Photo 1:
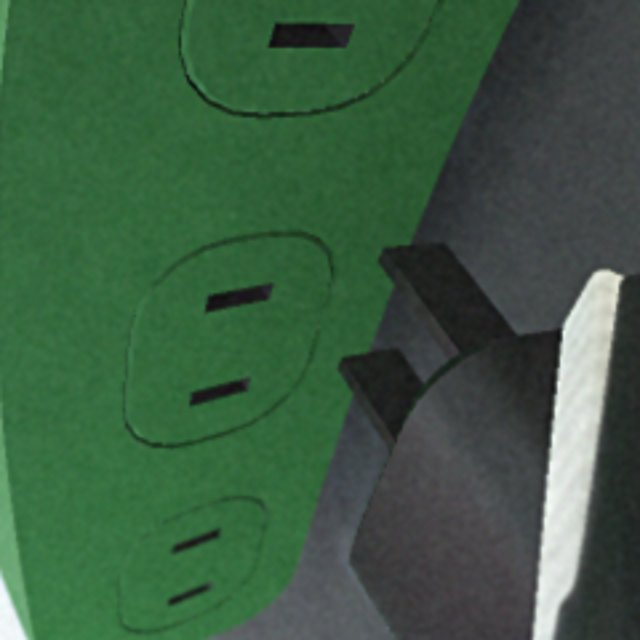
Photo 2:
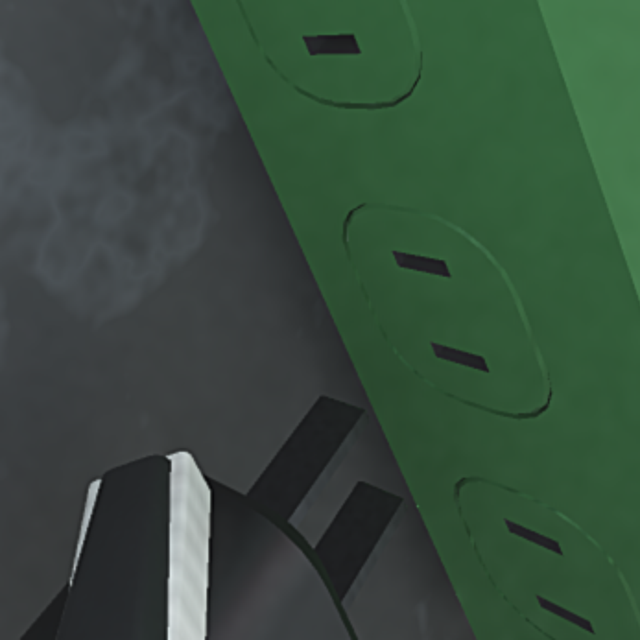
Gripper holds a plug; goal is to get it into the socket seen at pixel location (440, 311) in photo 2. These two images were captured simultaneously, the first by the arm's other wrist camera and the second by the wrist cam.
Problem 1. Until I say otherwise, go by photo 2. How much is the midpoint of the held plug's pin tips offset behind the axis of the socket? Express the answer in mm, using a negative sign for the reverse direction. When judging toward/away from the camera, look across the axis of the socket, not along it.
15.0
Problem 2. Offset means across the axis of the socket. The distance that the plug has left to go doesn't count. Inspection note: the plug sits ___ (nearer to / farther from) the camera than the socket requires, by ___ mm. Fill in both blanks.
Farther from, 15.0 mm
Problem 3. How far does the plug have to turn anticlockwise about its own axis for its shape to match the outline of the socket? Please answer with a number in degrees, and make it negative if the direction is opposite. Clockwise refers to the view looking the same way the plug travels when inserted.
0.6
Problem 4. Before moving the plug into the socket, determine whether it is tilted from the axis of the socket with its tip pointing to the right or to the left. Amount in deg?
Left, 1.2 degrees
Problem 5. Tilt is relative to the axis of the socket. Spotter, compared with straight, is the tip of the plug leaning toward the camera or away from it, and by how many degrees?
Away from the camera, 2.0°
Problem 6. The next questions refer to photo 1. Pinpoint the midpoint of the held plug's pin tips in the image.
(386, 304)
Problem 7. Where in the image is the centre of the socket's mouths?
(228, 346)
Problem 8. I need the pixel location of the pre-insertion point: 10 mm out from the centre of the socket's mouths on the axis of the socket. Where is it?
(271, 417)
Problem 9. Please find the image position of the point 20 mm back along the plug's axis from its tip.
(505, 473)
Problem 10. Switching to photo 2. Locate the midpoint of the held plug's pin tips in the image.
(365, 449)
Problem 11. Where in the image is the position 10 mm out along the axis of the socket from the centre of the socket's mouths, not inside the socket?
(391, 378)
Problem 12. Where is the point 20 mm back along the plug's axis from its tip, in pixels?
(256, 613)
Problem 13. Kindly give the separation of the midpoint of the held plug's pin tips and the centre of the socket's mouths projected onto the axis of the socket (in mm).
10.7 mm
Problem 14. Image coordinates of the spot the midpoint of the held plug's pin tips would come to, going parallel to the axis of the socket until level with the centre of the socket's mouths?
(414, 379)
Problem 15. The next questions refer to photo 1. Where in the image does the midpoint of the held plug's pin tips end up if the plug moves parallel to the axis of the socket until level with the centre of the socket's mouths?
(332, 233)
